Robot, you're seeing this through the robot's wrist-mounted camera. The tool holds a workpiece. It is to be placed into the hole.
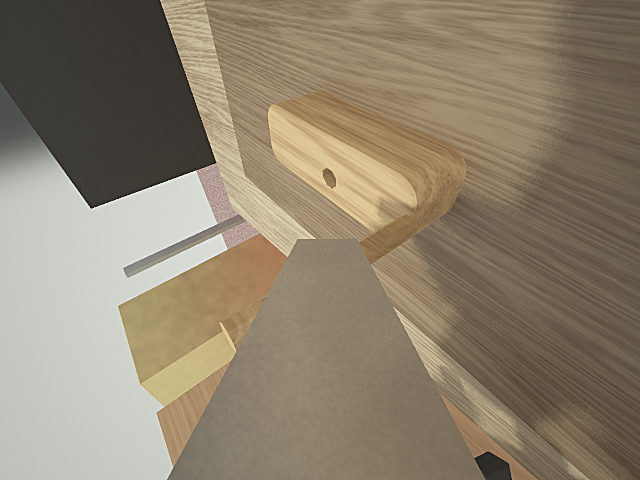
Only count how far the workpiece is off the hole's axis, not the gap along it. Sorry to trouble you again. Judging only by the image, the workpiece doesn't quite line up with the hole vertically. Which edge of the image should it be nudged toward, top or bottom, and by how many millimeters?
Top, 33.5 mm

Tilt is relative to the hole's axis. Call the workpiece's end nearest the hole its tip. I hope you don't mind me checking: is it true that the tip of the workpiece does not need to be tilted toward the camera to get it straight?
No

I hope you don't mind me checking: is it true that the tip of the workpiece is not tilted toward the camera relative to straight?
Yes

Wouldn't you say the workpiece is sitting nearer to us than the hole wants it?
Yes

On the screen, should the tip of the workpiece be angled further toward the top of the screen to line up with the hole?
Yes

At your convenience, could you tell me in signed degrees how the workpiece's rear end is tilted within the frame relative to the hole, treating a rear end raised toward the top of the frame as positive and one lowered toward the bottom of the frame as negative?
+2°

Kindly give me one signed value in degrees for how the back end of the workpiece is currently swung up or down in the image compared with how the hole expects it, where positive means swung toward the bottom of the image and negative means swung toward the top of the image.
-2°
